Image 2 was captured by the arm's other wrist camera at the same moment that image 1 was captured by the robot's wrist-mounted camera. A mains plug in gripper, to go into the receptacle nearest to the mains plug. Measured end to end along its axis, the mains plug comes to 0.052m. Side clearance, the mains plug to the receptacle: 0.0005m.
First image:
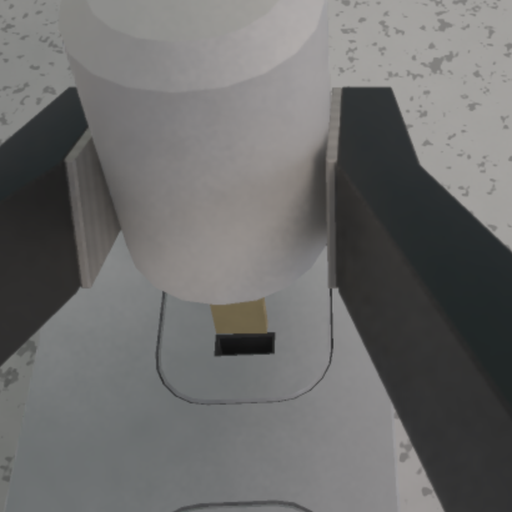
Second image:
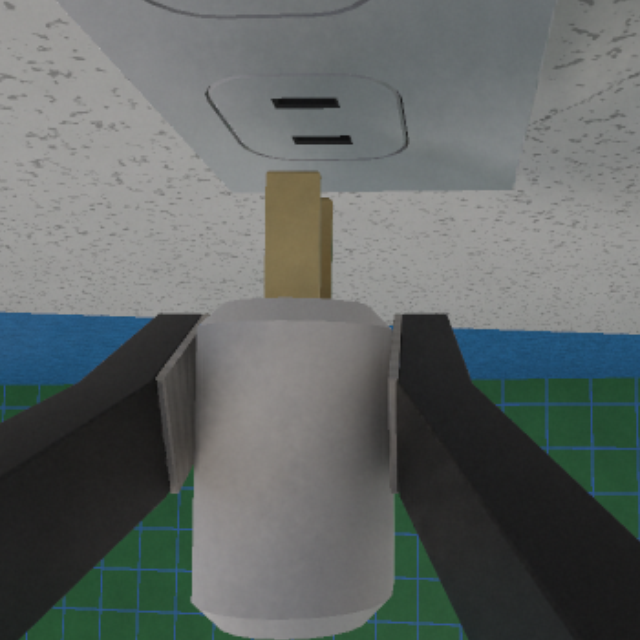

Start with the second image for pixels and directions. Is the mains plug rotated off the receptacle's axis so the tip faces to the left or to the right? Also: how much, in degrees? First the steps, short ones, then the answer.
Tip at [301, 185]
50 mm back along its center line: [297, 592]
If it were straight, that would be at [294, 595]
The difference has a component of 2.6 px to the right
At about 8.44 px/mm, that's 2.6 / 8.44 = 0.3 mm
Its back end leans asin(0.3 / 50) = 0° that way
=> 0 deg
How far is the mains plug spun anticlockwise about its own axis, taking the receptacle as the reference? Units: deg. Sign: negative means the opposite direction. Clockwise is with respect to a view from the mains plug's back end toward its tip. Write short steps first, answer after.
Across its tip, its midline runs from [276, 185] to [326, 185]
Matched to the receptacle, that would run from [276, 186] to [326, 185]
So it's rolled about 2° clockwise
=> -2
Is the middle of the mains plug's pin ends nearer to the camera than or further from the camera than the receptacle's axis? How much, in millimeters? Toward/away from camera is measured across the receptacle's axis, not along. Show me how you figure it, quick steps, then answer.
The second image: tip at [301, 185], receptacle at [314, 122]
The first image: tip at [246, 286], receptacle at [246, 302]
Let g be the gap along the axis, d the offset away from the second image's camera, and s the offset to the right in the second image
s ≈ -1.5 mm
In the second image it looks 7.7 mm out along the axis: 0.93 g + 0.36 d = 7.7
In the first image it looks 2.0 mm out along the axis: 0.51 g + 0.8 d + 0.32 s = 2.0
Solving: g = 9.4 mm, d = -2.9 mm
=> 2.9 mm nearer
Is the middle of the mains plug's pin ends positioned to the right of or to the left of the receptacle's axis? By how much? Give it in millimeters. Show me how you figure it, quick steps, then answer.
Tip at [301, 185], receptacle at [314, 122]
Gap along the axis ≈ 9.3 mm
Pushed straight in, it lands at [302, 114]
Its miss has a component of 12.0 px to the left
Scale that way ≈ 7.89 px/mm
Offset = 12.0 / 7.89 = 1.5 mm
=> 1.5 mm left
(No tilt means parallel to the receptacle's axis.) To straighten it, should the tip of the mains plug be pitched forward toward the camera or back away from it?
The tip should be pitched back away from the camera.
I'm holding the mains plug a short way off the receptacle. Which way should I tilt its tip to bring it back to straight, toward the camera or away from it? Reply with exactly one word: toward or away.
away
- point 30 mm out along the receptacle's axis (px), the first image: [222, 168]
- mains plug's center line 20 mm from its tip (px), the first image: [230, 188]
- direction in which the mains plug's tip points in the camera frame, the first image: [0.00, 0.68, 0.73]
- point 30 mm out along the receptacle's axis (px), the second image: [311, 352]
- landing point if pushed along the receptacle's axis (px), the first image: [253, 321]
